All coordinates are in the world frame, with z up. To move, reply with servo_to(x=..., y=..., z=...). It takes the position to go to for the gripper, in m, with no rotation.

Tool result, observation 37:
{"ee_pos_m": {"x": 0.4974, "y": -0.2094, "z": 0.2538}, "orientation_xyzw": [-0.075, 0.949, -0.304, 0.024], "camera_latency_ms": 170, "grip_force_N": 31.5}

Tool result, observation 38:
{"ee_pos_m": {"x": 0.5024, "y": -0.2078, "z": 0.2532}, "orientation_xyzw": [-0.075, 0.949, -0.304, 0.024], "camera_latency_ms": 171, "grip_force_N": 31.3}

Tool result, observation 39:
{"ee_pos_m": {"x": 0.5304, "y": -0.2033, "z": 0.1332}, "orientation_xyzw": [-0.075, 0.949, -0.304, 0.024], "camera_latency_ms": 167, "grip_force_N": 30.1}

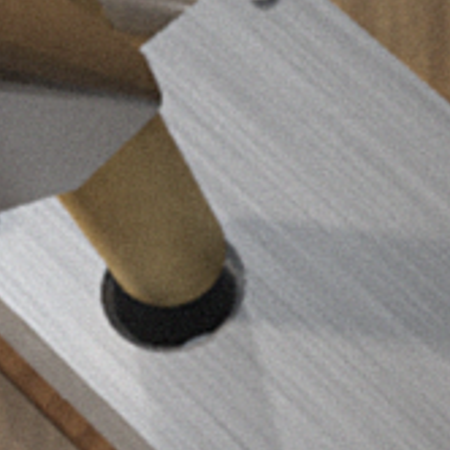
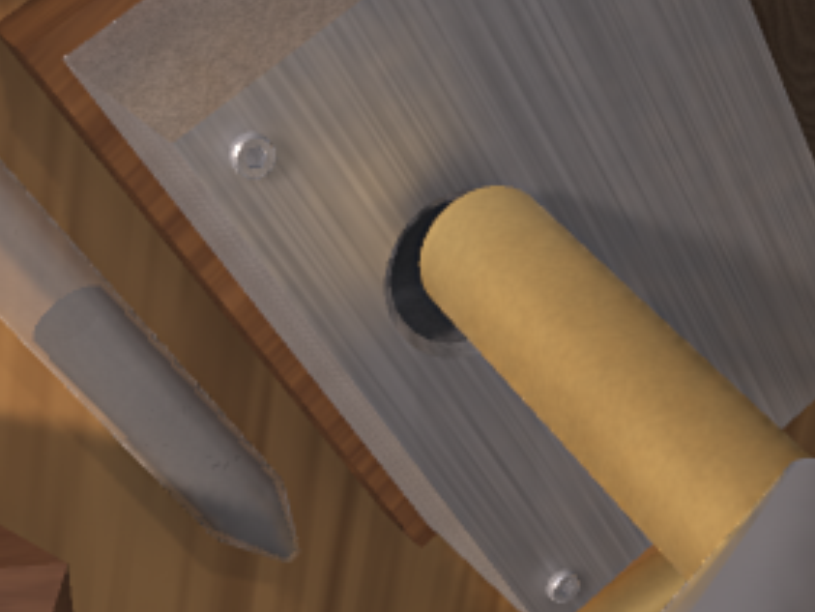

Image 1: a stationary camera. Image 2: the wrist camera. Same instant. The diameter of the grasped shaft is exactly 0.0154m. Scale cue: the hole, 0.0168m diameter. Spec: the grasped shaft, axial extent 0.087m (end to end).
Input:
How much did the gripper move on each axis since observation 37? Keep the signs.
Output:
{"x": 0.0330, "y": 0.0061, "z": -0.1206}
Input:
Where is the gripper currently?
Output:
{"x": 0.5304, "y": -0.2033, "z": 0.1332}
